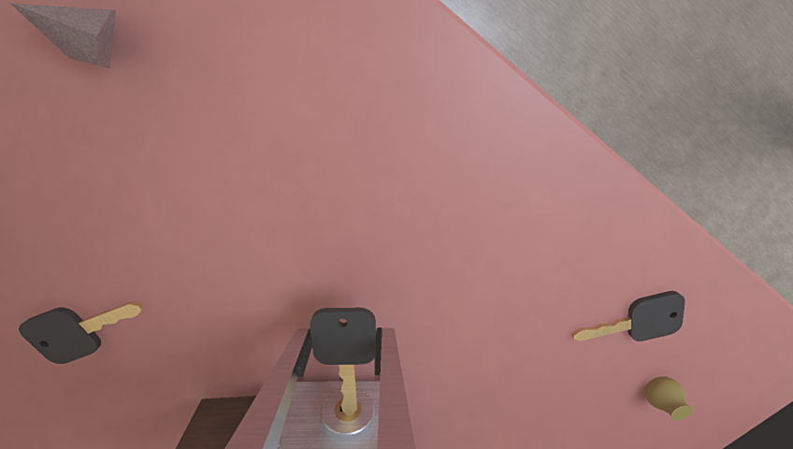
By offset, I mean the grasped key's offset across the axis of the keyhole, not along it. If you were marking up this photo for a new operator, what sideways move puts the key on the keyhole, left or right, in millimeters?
Left, 0.8 mm
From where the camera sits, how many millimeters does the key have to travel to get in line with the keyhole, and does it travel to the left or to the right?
0.8 mm, to the left
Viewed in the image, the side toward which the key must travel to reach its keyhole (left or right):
Left
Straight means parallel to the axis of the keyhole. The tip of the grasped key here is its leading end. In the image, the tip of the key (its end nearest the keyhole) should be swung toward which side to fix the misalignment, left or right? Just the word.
left
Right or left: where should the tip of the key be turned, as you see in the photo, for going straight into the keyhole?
left
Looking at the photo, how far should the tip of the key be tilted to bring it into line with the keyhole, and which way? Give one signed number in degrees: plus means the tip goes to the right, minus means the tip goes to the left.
-3°
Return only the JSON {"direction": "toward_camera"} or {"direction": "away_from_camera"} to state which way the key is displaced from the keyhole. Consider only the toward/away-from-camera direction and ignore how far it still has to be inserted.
{"direction": "toward_camera"}
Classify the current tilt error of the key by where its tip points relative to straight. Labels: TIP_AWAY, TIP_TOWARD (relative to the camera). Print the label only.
TIP_TOWARD
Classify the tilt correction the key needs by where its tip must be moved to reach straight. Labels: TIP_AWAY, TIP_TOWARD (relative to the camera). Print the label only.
TIP_AWAY
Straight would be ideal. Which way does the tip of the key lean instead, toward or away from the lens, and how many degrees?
Toward the lens, 3°
